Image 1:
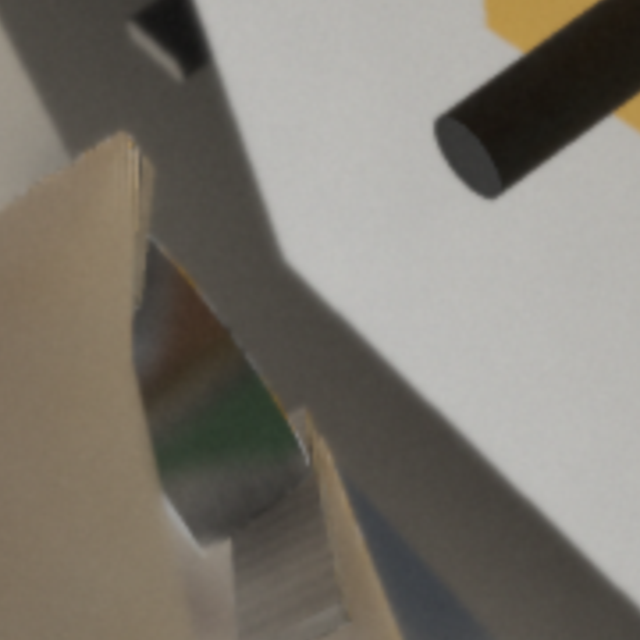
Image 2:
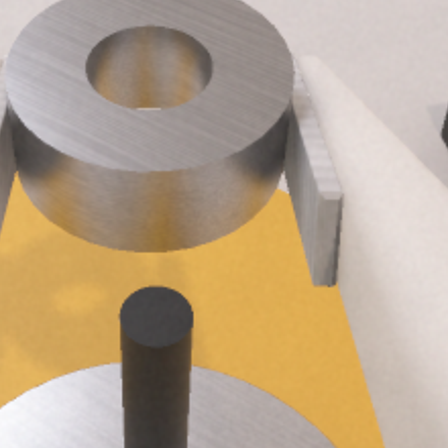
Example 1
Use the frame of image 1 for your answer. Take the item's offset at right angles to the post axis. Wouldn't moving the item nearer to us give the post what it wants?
Yes
